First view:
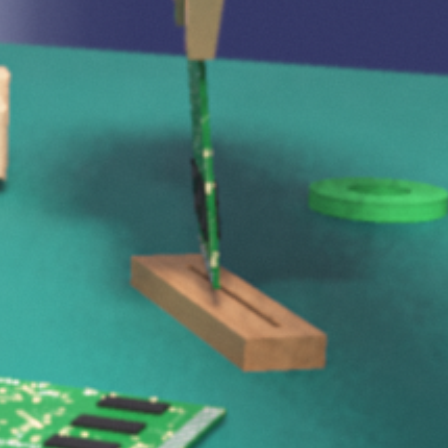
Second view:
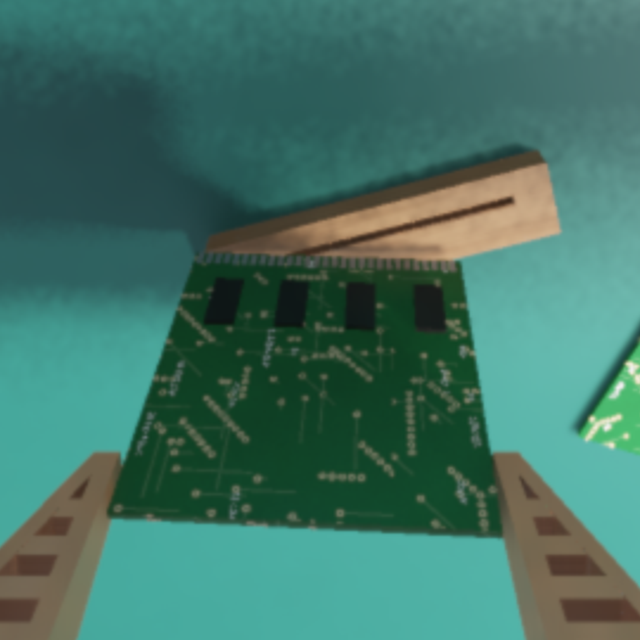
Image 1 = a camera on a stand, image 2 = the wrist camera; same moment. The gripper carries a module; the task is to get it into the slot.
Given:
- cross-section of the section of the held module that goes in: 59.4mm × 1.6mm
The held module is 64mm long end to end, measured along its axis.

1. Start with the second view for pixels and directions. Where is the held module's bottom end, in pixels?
(327, 258)
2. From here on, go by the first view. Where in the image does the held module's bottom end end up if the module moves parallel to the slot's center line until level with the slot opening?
(209, 280)
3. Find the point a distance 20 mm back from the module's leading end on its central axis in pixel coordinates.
(204, 182)
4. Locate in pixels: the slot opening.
(231, 293)
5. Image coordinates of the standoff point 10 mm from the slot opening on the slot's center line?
(233, 250)
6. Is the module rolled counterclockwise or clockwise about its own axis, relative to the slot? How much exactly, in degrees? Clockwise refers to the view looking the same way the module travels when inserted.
17 degrees clockwise
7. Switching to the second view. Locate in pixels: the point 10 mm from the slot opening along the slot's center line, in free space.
(386, 257)
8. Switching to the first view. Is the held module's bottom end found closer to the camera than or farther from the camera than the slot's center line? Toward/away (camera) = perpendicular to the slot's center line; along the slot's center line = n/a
Farther
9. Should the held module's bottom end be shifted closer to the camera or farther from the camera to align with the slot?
Closer
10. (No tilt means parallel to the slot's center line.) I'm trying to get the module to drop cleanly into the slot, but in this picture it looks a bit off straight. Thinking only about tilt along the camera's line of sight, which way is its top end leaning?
Away from the camera
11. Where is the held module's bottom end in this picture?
(209, 266)
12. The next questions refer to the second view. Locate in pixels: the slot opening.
(383, 233)
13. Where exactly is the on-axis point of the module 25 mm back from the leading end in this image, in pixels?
(319, 338)
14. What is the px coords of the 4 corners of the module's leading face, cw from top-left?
(200, 251), (456, 259), (456, 265), (201, 257)
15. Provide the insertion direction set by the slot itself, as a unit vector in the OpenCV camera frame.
[0.00, -0.39, 0.92]
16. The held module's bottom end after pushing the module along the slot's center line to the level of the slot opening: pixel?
(327, 250)
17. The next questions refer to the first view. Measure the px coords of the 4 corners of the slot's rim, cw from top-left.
(185, 265), (193, 265), (282, 325), (274, 325)
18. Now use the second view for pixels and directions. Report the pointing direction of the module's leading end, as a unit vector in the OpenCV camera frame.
[0.06, -0.49, 0.87]
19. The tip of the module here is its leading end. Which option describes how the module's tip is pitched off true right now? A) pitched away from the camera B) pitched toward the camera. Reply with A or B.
B
